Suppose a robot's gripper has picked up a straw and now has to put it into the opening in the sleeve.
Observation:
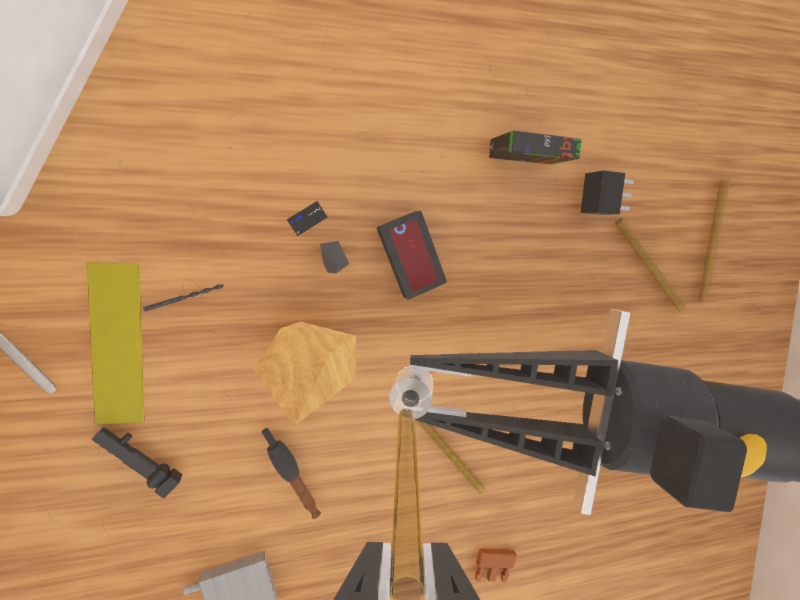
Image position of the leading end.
(406, 416)

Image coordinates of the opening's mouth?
(410, 398)

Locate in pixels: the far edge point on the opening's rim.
(408, 406)

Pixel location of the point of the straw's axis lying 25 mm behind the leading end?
(406, 434)

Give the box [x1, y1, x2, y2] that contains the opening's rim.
[401, 389, 419, 407]

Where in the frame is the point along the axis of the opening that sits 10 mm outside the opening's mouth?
(408, 404)

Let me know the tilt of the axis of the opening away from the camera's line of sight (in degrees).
17.4

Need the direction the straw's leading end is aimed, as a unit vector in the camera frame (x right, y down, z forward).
[0.01, -0.08, 1.00]

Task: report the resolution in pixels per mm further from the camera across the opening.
1.8

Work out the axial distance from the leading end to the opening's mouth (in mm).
18.5

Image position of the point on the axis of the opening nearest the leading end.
(407, 409)

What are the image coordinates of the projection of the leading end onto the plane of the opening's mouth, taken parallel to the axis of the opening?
(409, 405)

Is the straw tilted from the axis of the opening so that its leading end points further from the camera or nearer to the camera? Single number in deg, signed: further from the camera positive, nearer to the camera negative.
1.4

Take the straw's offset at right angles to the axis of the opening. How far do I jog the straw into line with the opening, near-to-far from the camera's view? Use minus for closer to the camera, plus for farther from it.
-3.7 mm

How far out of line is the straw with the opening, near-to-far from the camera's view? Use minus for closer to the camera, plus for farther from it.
+3.7 mm

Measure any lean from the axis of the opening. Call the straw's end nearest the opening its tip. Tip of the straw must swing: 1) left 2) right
2

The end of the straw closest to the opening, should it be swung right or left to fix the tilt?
It should be swung right.
